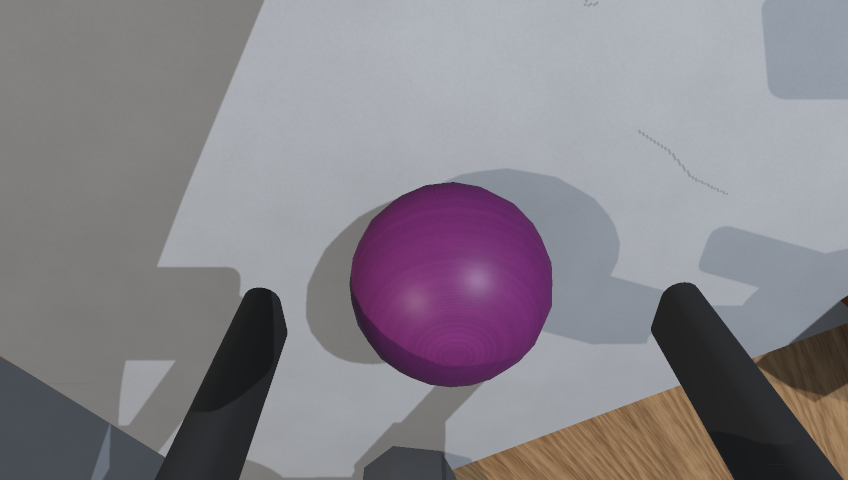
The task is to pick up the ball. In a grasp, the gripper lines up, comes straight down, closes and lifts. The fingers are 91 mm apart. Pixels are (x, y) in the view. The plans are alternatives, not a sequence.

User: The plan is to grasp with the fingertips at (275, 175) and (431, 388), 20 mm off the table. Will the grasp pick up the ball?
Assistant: No

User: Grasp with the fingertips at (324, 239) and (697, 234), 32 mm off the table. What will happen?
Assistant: It slips out as the fingers close.

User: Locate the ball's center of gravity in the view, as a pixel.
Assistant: (450, 282)

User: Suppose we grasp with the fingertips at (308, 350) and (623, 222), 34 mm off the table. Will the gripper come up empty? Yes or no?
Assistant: No

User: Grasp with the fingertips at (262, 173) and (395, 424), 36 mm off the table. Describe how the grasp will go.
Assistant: A finger catches its edge, and pushes it aside.

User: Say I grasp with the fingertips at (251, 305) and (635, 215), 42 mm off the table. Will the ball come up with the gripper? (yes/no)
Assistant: no
